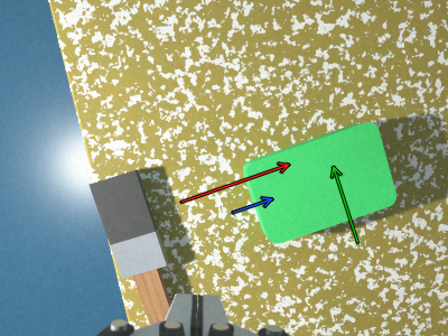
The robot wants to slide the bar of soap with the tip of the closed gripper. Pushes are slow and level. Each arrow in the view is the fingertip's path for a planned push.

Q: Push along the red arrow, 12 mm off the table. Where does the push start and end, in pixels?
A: From (181, 202) to (288, 164)

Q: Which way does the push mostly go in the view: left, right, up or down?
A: right

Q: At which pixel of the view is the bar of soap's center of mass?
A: (316, 182)

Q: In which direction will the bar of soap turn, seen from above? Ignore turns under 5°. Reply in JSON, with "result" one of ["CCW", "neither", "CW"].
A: {"result": "CW"}
